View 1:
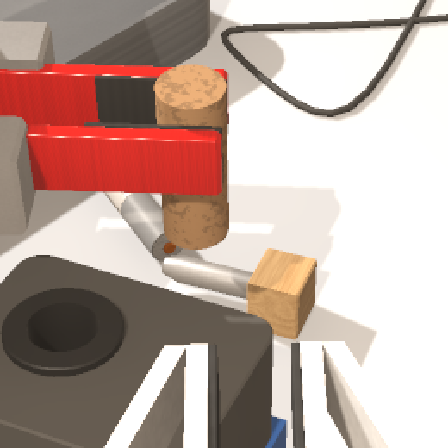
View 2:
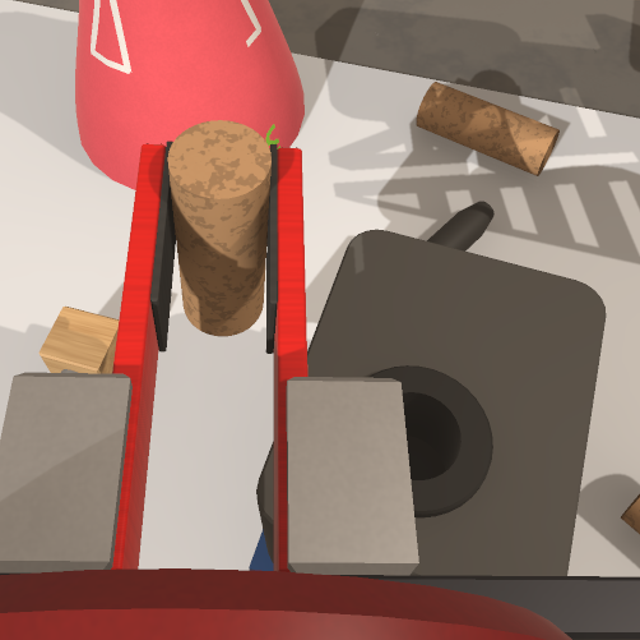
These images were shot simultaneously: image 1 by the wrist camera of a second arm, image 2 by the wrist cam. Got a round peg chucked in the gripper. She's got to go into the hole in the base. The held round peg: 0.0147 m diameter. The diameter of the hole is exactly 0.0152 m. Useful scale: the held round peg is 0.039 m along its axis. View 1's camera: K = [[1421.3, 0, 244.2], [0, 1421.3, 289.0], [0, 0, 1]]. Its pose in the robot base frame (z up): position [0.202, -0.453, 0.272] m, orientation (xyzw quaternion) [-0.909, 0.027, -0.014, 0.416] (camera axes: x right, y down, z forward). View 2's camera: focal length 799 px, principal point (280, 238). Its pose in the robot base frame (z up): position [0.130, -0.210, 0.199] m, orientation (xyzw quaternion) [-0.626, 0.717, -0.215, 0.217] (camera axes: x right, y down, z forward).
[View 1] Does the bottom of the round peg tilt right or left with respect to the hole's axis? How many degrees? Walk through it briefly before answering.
Bottom at (196, 227)
30 mm back along its center line: (191, 122)
If it were straight, that would be at (193, 114)
The difference has a component of 2.7 px left
At about 4.78 px/mm, that's 2.7 / 4.78 = 0.6 mm
Its tail end leans asin(0.6 / 30) = 1° that way, so its bottom points right
=> right, 1°

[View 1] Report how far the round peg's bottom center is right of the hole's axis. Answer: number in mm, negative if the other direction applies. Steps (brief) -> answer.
Bottom at (196, 227), hole at (62, 326)
Gap along the axis ≈ 2.2 mm
Pushed straight in, it lands at (196, 234)
Its miss has a component of 139.3 px right
Scale that way ≈ 4.64 px/mm
Offset = 139.3 / 4.64 = 30.0 mm
=> 30.0

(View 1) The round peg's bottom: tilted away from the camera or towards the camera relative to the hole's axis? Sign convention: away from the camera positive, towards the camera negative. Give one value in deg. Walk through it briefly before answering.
If it were straight, the round peg would be seen about 52° from end-on
It's seen about 47° from end-on
Its tail end leans 52 - 47 = 5° towards the camera, so its bottom points away from the camera
=> 5

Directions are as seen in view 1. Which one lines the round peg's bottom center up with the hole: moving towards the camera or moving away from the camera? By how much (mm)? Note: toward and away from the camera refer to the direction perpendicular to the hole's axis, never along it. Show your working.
View 1: bottom at (196, 227), hole at (62, 326)
View 2: bottom at (223, 300), hole at (414, 434)
Let g be the gap along the axis, d the offset away from view 1's camera, and s the offset to the right in view 1
s ≈ 30.0 mm
In view 1 it looks 18.8 mm out along the axis: 0.74 g + 0.67 d - 0.05 s = 18.8
In view 2 it looks -38.6 mm across the axis (right is positive): -0.88 d - 0.47 s = -38.6
Solving: g = 2.2 mm, d = 27.8 mm
=> towards, 27.8 mm
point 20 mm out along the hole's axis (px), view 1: (54, 252)
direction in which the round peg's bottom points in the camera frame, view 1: [0.01, 0.70, 0.72]
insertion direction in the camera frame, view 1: [0.00, 0.76, 0.65]
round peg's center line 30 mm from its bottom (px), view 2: (220, 198)
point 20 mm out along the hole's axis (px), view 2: (427, 381)
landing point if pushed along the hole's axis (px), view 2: (224, 307)

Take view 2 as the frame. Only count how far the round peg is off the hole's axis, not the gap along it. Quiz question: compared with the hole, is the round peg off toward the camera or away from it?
Away from it

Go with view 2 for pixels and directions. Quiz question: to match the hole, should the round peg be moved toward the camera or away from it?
Toward it

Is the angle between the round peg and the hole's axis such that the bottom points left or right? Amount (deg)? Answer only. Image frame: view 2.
left, 5°
